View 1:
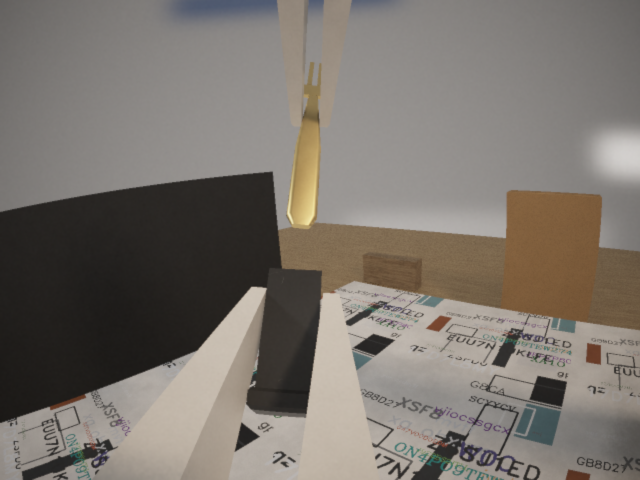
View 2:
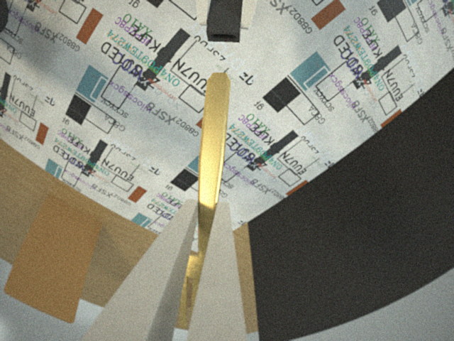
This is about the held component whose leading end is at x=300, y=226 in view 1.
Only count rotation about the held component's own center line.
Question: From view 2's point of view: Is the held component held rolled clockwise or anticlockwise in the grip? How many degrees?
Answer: 7 degrees anticlockwise
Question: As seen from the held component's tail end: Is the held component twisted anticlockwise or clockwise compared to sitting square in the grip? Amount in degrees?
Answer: 7 degrees anticlockwise
